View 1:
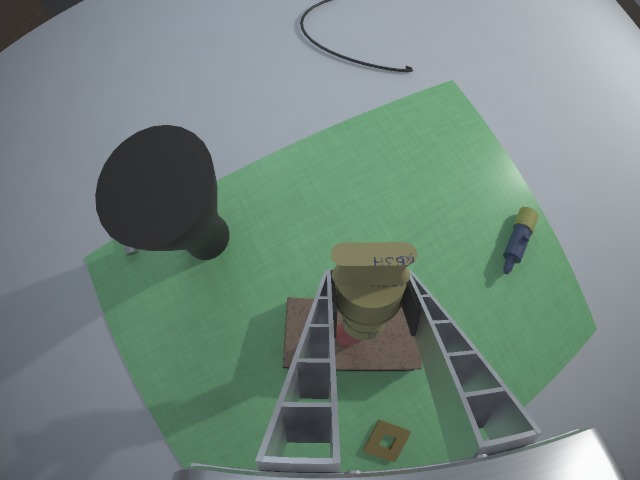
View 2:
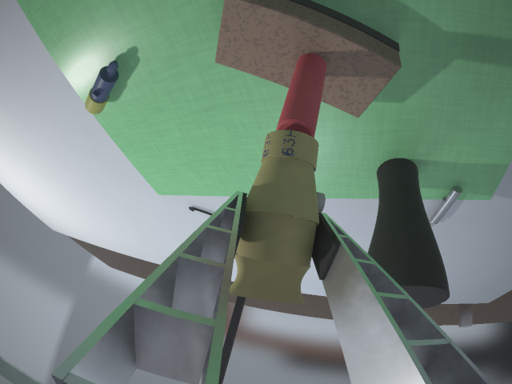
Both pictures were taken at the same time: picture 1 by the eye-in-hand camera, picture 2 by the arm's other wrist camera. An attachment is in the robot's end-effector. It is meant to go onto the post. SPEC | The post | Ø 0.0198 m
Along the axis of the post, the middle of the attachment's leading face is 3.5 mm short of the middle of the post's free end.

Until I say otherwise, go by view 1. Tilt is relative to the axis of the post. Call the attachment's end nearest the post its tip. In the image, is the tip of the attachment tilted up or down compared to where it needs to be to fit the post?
down
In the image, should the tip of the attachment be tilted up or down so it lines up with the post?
up
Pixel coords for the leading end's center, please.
(363, 320)
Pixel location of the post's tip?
(362, 324)
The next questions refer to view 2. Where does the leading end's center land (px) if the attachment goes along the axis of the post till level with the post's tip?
(293, 136)
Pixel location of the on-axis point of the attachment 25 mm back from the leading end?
(284, 189)
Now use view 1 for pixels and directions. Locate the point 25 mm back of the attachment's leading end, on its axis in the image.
(366, 303)
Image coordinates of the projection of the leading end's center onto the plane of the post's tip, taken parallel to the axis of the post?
(362, 320)
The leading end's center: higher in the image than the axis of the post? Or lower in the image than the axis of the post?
Higher
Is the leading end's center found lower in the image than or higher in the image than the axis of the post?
Higher
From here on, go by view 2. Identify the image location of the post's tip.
(294, 134)
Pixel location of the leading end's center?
(292, 141)
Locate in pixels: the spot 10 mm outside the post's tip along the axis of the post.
(291, 149)
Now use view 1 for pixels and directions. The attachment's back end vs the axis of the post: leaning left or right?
Left
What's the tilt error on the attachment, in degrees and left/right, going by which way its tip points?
8° right
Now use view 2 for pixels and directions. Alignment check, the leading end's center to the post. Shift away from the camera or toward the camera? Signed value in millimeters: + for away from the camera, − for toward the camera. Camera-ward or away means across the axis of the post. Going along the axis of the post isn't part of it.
-2.0
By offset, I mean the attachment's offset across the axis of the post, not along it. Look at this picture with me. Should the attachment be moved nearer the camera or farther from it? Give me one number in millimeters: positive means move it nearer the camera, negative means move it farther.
+2.0 mm
